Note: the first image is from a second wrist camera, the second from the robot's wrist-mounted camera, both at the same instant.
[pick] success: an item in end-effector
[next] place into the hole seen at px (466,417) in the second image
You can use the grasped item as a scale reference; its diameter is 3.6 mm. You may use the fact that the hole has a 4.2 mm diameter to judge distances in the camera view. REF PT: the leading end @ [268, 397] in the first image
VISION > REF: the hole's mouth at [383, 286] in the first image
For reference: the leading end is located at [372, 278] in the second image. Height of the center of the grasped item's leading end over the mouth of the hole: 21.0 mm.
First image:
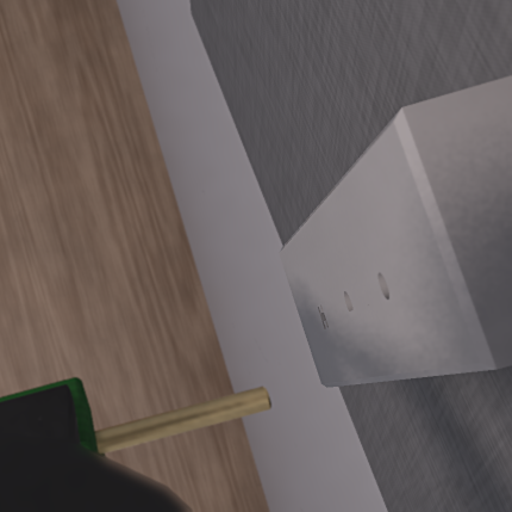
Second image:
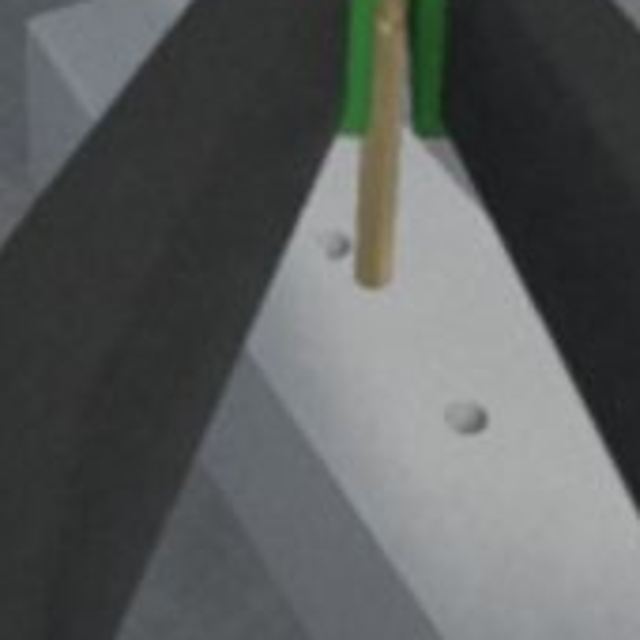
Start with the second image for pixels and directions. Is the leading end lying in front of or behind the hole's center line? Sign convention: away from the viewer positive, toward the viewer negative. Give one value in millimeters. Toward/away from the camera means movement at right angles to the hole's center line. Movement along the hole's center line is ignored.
-5.9
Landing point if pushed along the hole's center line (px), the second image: [363, 457]
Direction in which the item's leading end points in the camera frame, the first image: [0.96, -0.27, -0.09]
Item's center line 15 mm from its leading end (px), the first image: [171, 423]
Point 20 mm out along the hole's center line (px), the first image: [252, 322]
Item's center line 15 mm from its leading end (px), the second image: [380, 141]
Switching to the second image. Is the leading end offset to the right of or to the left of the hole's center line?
Left
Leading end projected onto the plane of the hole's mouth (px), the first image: [407, 359]
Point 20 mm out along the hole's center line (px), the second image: [479, 251]
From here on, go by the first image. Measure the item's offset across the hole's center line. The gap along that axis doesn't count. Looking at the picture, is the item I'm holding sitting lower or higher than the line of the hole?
lower
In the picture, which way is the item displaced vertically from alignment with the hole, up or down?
Down
